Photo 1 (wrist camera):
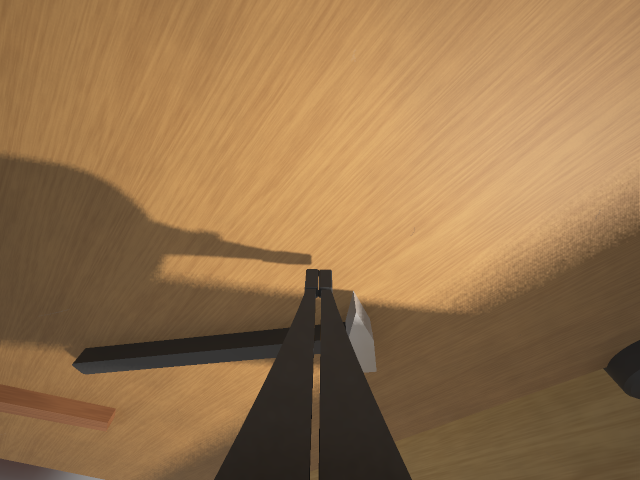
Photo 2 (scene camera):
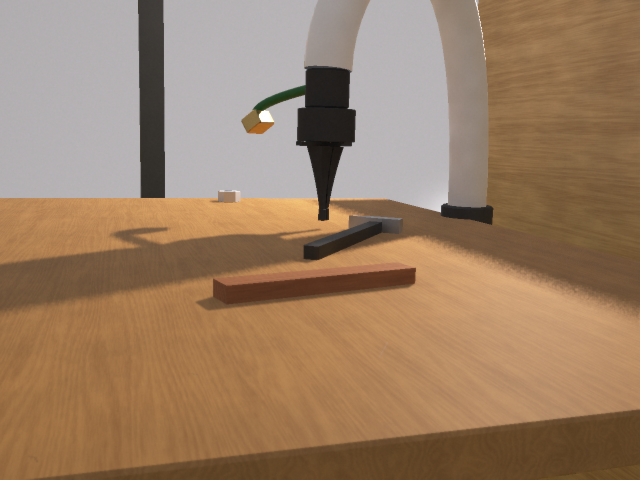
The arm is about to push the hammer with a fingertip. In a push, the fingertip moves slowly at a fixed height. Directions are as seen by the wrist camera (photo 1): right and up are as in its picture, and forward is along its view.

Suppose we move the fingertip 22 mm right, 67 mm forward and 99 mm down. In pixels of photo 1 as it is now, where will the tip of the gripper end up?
(343, 373)

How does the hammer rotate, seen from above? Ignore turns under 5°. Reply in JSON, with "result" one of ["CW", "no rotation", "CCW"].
{"result": "CW"}

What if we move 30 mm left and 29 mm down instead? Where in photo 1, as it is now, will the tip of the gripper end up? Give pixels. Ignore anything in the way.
(273, 319)

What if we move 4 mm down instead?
(319, 279)

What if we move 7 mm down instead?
(318, 285)

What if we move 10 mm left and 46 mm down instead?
(303, 344)
